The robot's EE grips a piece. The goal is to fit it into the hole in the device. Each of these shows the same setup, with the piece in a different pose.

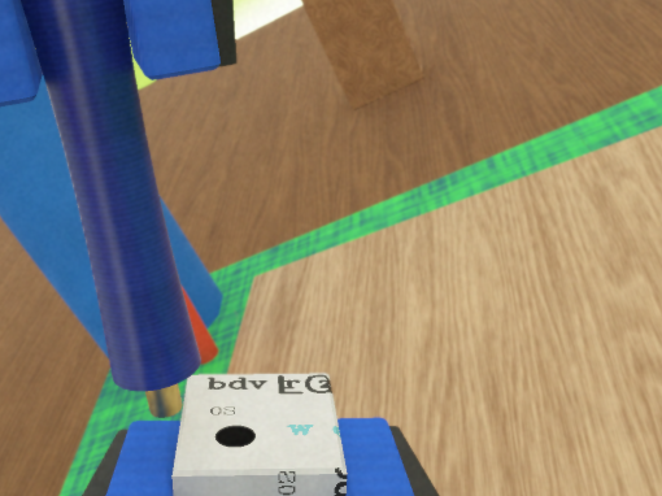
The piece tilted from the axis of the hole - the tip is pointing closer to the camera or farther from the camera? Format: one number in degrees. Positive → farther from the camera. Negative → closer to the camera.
1
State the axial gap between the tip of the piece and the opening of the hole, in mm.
0.4 mm

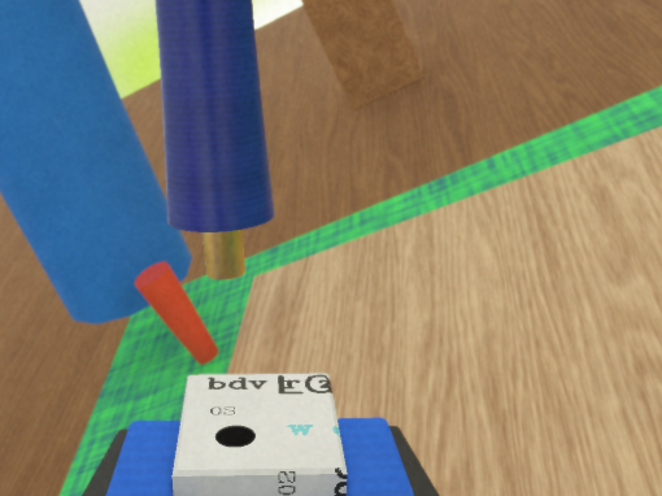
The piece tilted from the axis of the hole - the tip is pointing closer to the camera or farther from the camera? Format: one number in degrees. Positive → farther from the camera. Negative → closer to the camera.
-2
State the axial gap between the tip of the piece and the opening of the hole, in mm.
23.5 mm

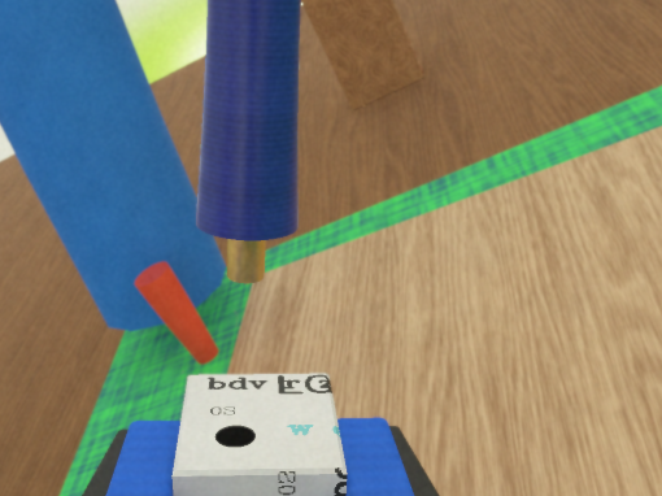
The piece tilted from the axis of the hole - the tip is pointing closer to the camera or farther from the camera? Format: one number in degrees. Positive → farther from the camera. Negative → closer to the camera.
0
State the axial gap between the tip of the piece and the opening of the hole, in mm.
21.6 mm

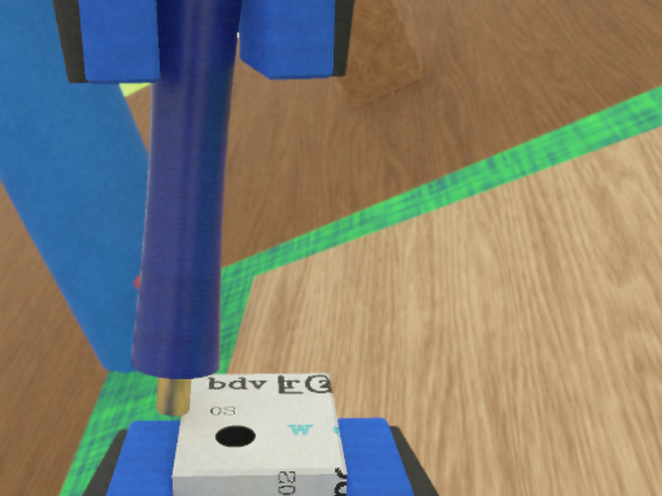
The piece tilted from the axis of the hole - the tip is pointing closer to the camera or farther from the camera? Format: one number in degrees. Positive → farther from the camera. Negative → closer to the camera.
-9
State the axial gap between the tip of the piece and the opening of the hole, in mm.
0.5 mm

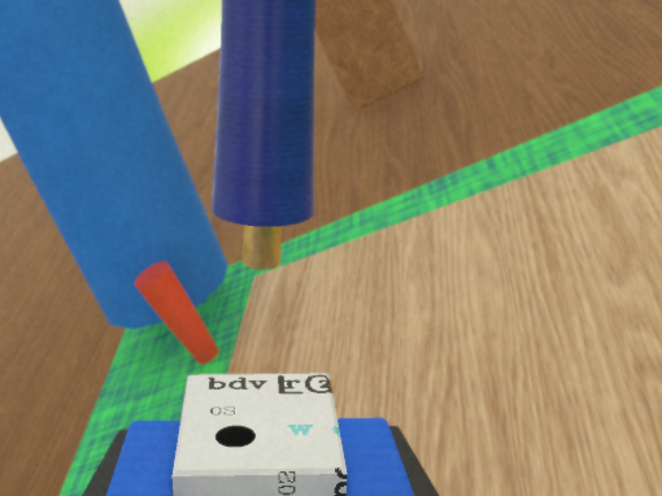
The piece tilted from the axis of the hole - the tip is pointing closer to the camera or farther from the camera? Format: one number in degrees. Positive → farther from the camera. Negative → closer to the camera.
1
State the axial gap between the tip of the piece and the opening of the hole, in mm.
23.2 mm

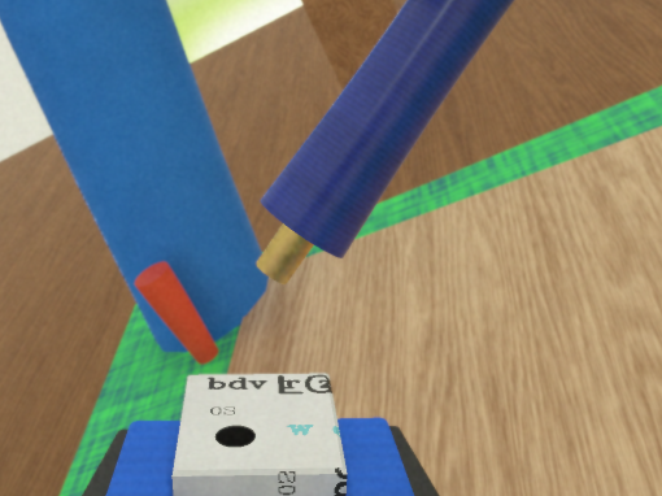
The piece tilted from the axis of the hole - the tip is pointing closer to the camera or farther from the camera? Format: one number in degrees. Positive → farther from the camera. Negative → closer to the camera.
-6
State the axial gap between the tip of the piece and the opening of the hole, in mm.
21.8 mm

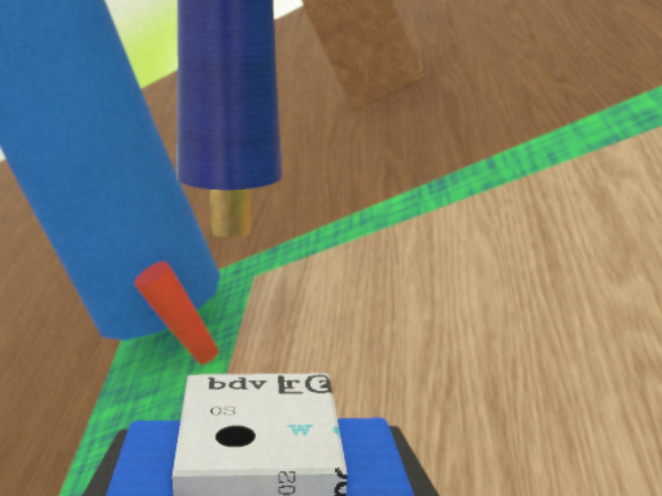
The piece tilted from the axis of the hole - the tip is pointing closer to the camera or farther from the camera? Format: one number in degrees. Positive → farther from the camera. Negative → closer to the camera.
0
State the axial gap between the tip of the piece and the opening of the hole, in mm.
27.3 mm
